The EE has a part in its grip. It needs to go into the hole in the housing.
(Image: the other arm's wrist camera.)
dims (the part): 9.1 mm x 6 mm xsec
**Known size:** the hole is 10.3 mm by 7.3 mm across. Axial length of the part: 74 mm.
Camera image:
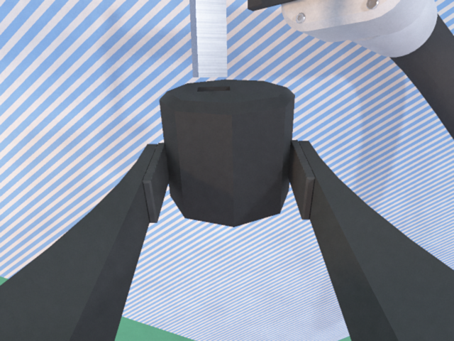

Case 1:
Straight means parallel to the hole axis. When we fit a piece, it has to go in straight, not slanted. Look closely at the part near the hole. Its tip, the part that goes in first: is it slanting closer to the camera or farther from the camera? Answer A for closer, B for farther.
A

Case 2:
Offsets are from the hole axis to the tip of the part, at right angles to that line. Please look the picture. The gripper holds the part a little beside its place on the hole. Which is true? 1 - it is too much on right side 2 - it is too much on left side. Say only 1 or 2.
2

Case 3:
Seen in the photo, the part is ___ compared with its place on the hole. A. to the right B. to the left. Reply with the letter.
B

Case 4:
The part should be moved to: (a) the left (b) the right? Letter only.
b
